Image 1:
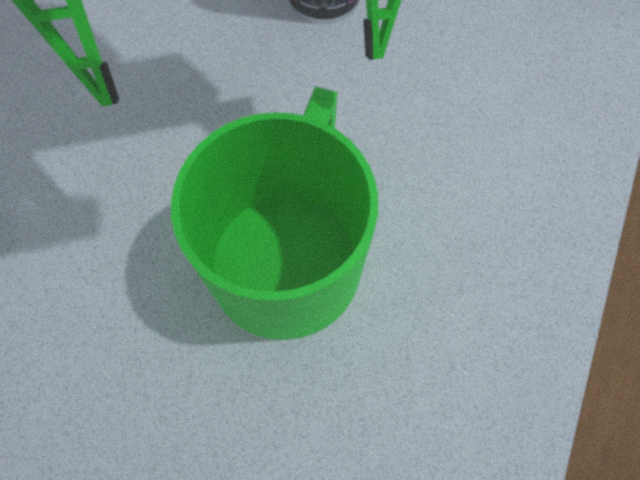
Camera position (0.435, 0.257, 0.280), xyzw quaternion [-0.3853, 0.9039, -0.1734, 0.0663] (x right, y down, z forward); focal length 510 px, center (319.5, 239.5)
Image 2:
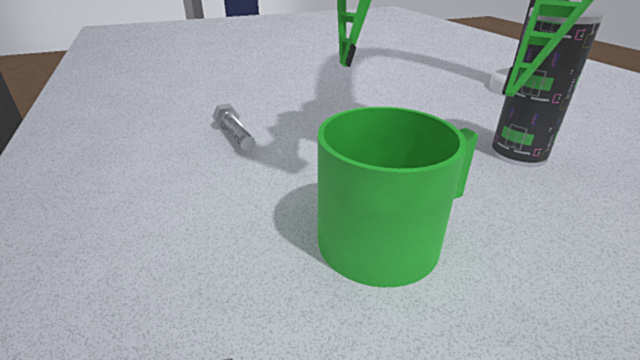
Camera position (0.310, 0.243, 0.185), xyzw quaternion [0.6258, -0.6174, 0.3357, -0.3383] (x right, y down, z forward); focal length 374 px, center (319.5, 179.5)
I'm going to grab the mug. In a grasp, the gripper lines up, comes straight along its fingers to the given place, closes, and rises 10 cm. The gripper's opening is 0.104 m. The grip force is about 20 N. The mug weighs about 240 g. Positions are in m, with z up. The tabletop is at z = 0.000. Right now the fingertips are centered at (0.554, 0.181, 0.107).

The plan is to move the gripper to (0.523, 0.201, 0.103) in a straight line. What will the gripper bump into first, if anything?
Nothing
